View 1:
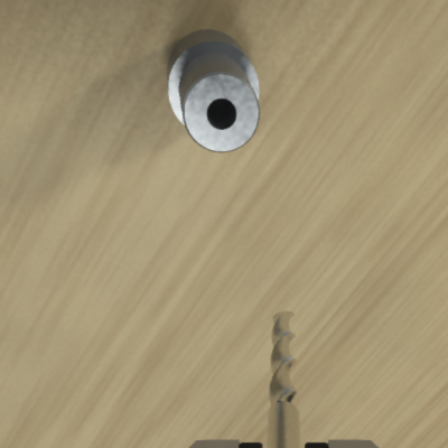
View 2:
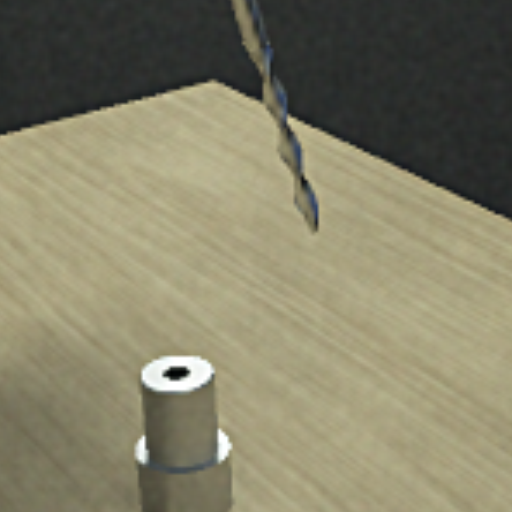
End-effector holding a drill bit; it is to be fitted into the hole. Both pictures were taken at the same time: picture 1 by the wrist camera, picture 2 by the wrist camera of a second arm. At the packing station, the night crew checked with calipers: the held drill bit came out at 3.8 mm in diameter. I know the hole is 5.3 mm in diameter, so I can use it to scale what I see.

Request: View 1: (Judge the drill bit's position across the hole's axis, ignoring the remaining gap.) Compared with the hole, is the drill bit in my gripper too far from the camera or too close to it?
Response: It's too far from the camera.
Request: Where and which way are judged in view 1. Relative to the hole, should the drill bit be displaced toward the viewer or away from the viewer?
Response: Toward the viewer
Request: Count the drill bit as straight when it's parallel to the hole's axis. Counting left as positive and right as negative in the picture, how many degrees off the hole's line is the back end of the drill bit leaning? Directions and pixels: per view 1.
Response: 6.0°
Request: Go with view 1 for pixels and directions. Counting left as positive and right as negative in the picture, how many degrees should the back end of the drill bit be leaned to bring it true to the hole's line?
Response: -6.0°
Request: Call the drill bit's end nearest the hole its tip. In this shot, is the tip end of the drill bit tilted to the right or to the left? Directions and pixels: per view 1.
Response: It's tilted to the right.
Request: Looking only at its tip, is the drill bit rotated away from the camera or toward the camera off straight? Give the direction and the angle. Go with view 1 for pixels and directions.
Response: Away from the camera, 13.7°
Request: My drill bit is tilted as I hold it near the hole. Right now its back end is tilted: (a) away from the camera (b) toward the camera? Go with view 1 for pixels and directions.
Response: b
